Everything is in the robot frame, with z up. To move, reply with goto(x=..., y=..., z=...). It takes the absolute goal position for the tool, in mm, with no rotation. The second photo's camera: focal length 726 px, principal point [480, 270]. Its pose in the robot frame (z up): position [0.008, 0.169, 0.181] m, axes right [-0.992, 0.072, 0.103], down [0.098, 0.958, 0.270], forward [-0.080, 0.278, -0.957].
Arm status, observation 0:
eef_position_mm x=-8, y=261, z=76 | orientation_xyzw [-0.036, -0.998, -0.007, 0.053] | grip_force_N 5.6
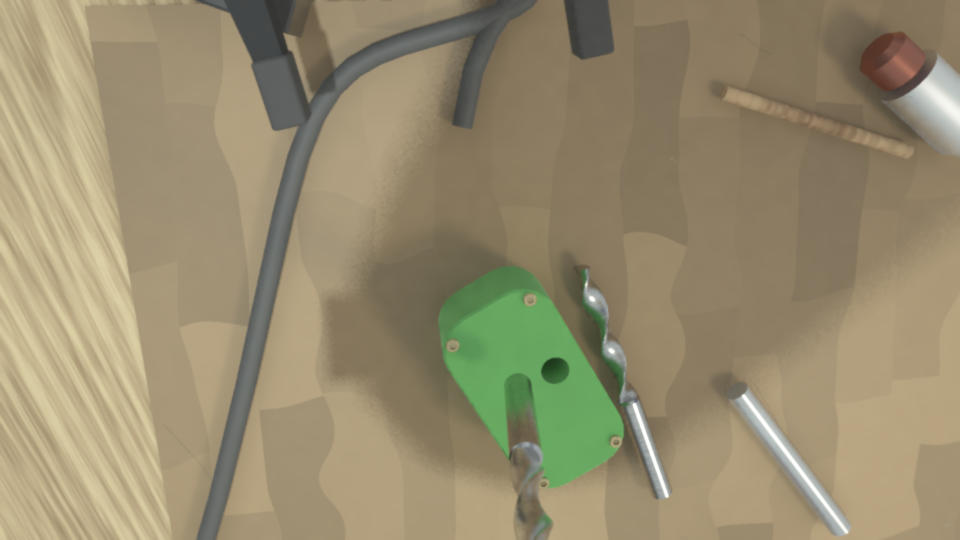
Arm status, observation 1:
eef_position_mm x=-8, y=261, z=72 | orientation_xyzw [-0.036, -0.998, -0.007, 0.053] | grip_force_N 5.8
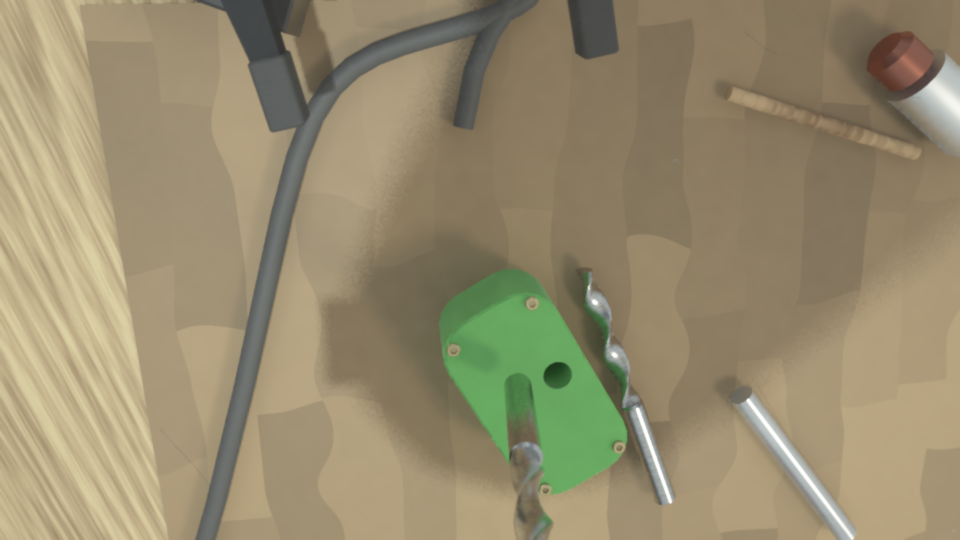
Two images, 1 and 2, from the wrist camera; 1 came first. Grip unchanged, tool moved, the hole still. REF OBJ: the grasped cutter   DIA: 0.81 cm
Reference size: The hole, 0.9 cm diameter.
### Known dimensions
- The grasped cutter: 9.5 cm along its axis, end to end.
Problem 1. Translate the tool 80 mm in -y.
goto(x=-8, y=181, z=72)

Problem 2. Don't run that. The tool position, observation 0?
x=-8, y=261, z=76

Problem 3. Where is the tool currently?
x=-8, y=261, z=72

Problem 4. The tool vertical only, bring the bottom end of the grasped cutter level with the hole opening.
goto(x=-8, y=261, z=64)
